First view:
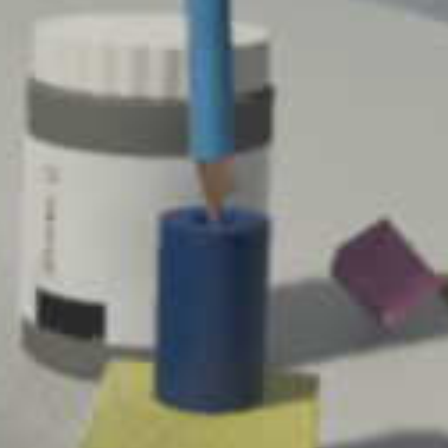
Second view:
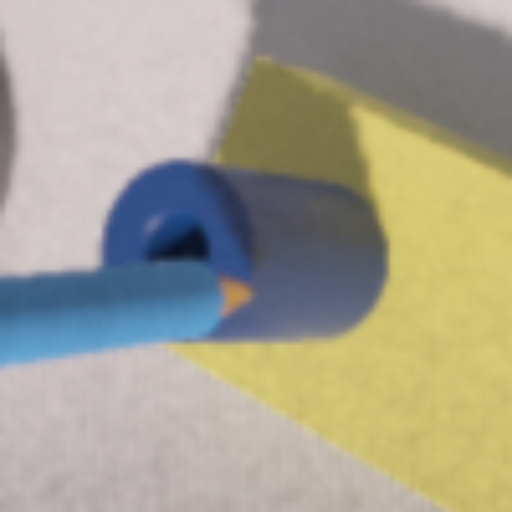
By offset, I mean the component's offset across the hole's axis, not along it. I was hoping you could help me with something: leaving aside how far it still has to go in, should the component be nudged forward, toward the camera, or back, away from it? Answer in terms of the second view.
back
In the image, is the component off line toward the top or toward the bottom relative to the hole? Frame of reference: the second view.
Toward the bottom
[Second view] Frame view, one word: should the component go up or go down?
up
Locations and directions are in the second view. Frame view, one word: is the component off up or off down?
down
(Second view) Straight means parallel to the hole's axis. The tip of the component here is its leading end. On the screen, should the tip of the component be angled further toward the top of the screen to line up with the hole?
No
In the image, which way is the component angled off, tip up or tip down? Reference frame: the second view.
Tip up
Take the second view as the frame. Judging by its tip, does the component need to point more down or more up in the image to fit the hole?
down
